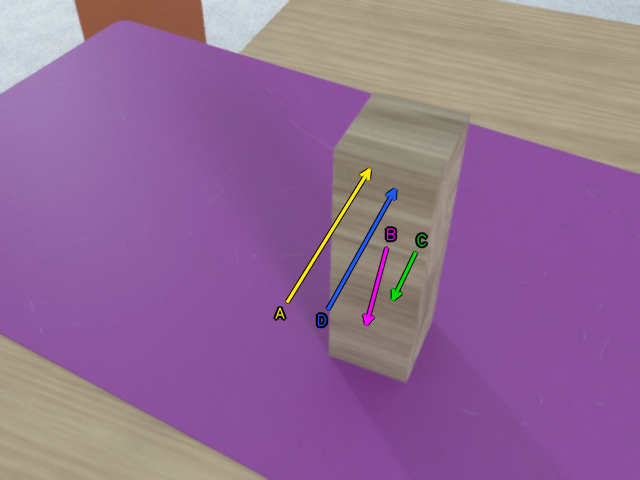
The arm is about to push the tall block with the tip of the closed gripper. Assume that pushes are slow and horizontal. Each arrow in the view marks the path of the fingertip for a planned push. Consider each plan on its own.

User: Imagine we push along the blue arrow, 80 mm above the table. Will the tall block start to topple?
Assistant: Yes.

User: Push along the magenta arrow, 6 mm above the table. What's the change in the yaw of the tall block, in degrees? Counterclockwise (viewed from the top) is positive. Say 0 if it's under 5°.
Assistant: 21
